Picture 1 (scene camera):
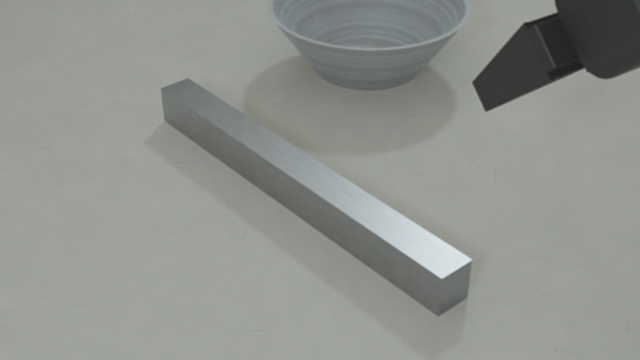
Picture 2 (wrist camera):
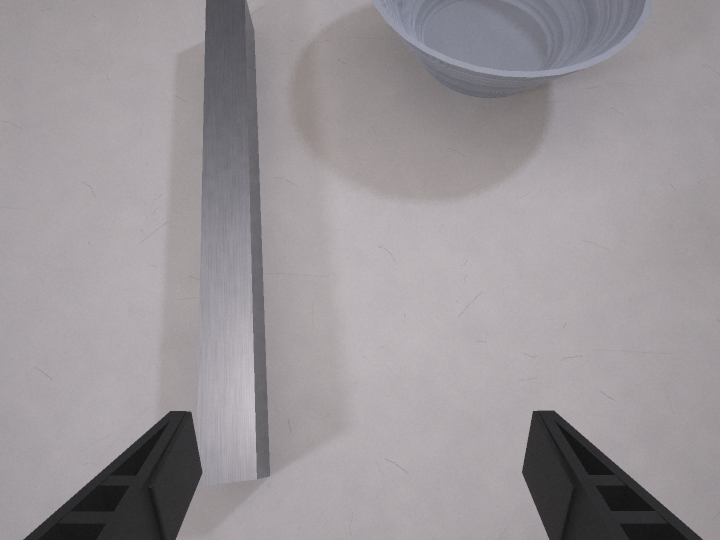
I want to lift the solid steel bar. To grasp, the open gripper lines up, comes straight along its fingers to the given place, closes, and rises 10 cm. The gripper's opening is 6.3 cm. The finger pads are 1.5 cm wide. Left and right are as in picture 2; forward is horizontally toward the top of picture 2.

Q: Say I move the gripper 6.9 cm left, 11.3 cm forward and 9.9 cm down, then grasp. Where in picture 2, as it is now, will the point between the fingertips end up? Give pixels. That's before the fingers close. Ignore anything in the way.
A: [220, 199]

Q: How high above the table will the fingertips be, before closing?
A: 1.5 cm

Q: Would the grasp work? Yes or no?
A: Yes

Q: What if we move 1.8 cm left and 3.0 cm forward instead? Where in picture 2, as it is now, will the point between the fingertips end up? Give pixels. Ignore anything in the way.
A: [277, 295]

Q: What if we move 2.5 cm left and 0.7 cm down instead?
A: [238, 443]

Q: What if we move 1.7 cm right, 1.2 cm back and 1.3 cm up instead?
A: [472, 520]

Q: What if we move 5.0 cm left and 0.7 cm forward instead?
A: [108, 406]
